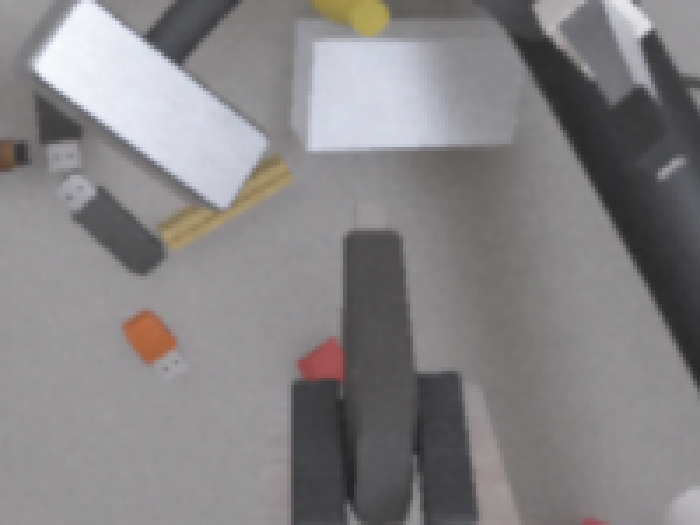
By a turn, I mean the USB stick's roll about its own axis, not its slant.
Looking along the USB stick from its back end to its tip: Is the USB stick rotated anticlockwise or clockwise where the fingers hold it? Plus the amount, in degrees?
clockwise, 4.2°
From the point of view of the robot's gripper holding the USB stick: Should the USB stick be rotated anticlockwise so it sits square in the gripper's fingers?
yes
